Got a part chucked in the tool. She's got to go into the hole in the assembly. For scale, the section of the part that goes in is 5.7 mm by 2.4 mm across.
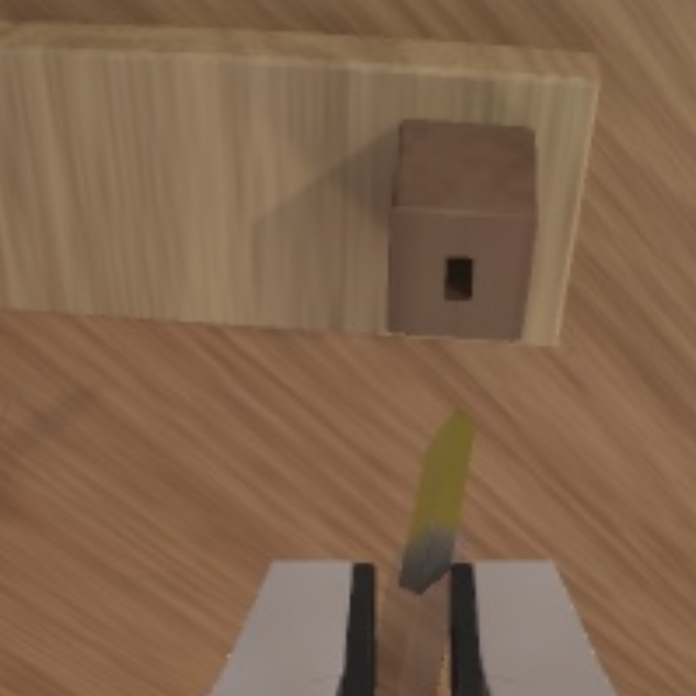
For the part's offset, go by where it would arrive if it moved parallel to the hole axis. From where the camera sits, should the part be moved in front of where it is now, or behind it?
behind
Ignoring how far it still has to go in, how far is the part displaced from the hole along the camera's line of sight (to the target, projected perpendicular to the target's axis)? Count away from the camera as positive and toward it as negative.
-1.5 mm
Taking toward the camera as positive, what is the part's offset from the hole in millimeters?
1.5 mm
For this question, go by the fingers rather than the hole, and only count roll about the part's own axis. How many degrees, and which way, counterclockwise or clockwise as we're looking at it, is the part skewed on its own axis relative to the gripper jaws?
27 degrees clockwise
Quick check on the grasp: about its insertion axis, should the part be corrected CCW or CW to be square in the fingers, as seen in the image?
CCW
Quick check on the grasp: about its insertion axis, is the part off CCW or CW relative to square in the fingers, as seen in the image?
CW
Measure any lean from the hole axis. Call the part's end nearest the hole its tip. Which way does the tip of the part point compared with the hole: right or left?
Right
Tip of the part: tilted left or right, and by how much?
Right by 6°
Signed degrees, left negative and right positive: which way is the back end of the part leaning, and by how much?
-6°
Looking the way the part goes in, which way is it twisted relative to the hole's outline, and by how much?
Clockwise, 24°
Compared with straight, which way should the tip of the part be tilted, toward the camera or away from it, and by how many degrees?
Away from the camera, 2°
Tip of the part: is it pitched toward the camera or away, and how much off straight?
Toward, 2°
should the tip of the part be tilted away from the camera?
yes
